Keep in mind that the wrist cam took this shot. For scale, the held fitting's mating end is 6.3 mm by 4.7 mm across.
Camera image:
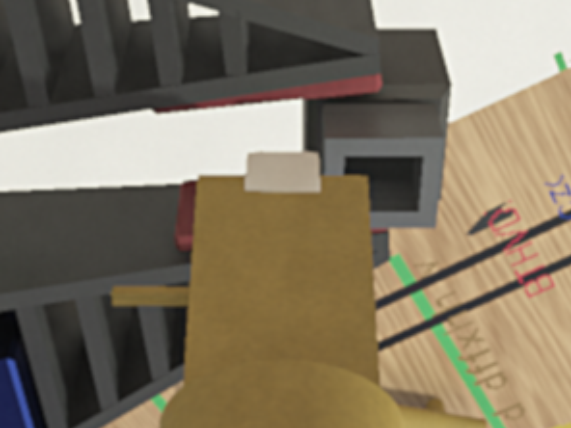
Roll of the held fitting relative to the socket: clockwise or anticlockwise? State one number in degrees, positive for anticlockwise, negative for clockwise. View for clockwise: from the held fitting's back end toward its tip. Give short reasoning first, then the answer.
Across its tip, its midline runs from (260, 165) to (304, 166)
Matched to the socket, that would run from (260, 166) to (304, 166)
So it's rolled about 0°
Answer: 0
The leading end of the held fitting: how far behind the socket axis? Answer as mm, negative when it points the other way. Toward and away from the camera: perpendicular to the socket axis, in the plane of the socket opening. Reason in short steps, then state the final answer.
Tip at (282, 166), socket at (382, 184)
Gap along the axis ≈ 0.9 mm
Pushed straight in, it lands at (282, 161)
Its miss has a component of 33.0 px toward the viewer
Scale that way ≈ 10.01 px/mm
Offset = 33.0 / 10.01 = 3.3 mm
Answer: -3.3
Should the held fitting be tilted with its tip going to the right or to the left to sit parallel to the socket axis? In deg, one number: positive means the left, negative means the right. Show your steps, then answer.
Tip at (282, 166)
30 mm back along its center line: (281, 349)
If it were straight, that would be at (286, 351)
The difference has a component of 4.2 px to the left
At about 13.72 px/mm, that's 4.2 / 13.72 = 0.3 mm
Its back end leans asin(0.3 / 30) = 1° that way, so its tip points to the right
Answer: 1
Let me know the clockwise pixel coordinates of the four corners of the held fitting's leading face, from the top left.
(260, 150), (304, 151), (303, 181), (260, 180)
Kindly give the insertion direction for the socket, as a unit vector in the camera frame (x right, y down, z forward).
[0.00, -0.64, 0.76]
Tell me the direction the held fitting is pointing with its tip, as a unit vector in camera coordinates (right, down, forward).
[0.01, -0.64, 0.77]
